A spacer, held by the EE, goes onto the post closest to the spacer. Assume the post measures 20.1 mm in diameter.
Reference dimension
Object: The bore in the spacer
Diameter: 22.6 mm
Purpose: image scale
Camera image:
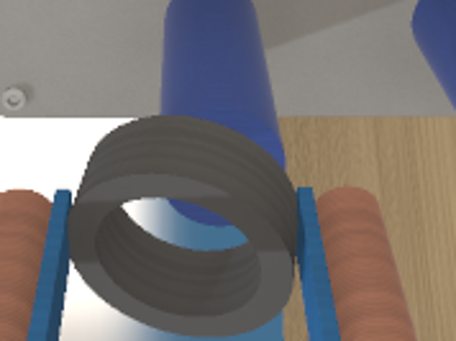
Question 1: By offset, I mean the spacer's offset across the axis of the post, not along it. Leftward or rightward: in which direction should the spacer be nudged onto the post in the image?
Rightward
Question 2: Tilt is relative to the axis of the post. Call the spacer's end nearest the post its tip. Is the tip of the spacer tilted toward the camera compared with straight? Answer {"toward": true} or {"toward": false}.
{"toward": true}
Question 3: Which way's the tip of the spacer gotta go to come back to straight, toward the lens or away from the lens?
Away
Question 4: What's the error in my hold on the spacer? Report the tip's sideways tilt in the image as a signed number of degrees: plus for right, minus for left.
11.9°
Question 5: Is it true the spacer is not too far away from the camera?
Yes
